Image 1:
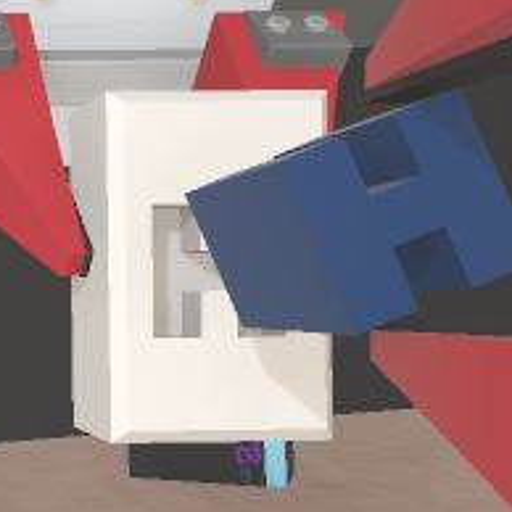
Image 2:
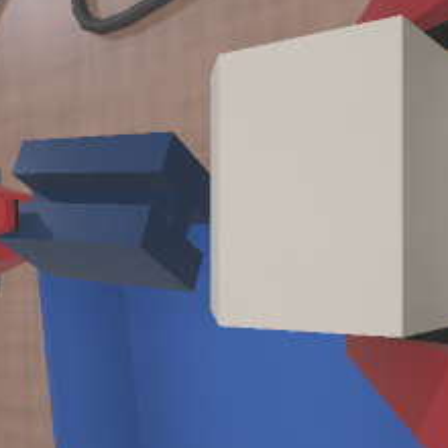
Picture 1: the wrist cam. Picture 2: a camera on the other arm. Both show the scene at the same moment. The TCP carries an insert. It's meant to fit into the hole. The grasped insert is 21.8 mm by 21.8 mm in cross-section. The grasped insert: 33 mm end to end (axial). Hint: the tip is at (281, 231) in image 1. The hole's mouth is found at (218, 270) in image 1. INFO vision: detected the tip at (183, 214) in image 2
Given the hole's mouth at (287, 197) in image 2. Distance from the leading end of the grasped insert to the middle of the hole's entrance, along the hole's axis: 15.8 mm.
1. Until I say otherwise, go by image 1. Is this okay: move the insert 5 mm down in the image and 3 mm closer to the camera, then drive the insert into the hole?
Not yet. Tilt the insert's rear end 4° farther from the camera, pivoting on its tip. Twist it 22° clockwise, as seen from its rear end. Then make that move, and slide it straight in.
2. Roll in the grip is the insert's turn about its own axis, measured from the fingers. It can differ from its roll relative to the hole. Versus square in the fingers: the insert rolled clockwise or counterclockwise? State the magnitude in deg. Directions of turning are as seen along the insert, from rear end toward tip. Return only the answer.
counterclockwise, 22°
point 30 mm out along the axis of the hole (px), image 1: (318, 263)
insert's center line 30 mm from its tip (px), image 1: (392, 213)
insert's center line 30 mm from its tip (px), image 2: (48, 210)
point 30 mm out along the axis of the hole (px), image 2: (128, 207)
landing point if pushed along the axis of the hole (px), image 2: (275, 210)
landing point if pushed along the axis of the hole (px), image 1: (233, 238)
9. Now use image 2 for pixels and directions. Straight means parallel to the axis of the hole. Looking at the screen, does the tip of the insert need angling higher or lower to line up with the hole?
Higher
